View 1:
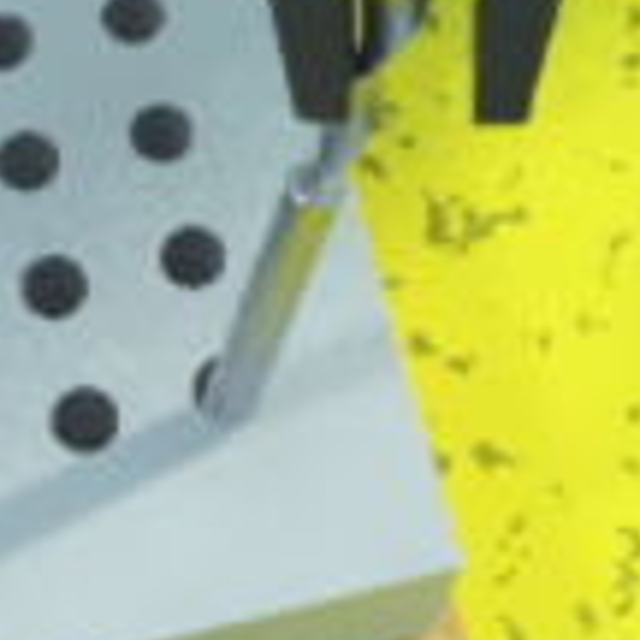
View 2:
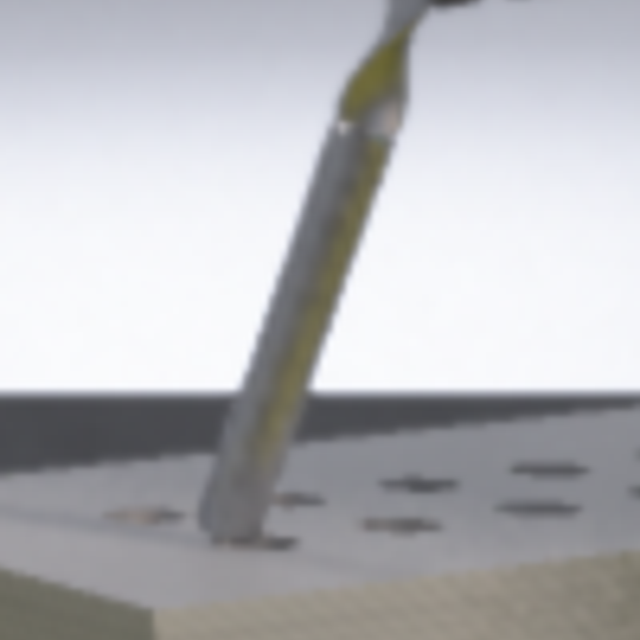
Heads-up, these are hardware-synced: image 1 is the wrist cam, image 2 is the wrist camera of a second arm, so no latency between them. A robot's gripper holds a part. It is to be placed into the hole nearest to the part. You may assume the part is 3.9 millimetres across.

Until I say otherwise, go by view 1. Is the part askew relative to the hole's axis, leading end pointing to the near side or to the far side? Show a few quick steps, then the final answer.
Leading end at [227, 409]
30 mm back along its center line: [337, 135]
If it were straight, that would be at [240, 240]
The difference has a component of 125.1 px to the far side
At about 15.16 px/mm, that's 125.1 / 15.16 = 8.3 mm
Its tail end leans asin(8.3 / 30) = 16° that way, so its leading end points to the near side
=> near side
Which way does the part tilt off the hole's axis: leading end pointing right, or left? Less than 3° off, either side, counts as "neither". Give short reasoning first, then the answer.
Leading end at [227, 409]
30 mm back along its center line: [337, 135]
If it were straight, that would be at [240, 240]
The difference has a component of 89.1 px right
At about 16.74 px/mm, that's 89.1 / 16.74 = 5.3 mm
Its tail end leans asin(5.3 / 30) = 10° that way, so its leading end points left
=> left
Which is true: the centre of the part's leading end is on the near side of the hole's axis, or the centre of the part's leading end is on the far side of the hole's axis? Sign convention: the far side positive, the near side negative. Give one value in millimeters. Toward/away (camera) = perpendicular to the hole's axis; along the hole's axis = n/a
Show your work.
View 1: leading end at [227, 409], hole at [226, 387]
View 2: leading end at [224, 533], hole at [255, 542]
Let g be the gap along the axis, d the offset away from view 1's camera, and s the offset to the right in view 1
s ≈ 0.2 mm
In view 1 it looks -1.6 mm out along the axis: 0.34 g + 0.94 d = -1.6
In view 2 it looks 0.5 mm out along the axis: 0.98 g + 0.06 d - 0.17 s = 0.5
Solving: g = 0.7 mm, d = -1.9 mm
=> -1.9
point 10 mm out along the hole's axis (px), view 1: [230, 337]
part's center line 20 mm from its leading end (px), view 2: [333, 219]
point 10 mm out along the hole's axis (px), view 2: [252, 375]
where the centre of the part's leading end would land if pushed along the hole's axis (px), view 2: [224, 544]
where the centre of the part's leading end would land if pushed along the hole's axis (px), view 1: [227, 412]
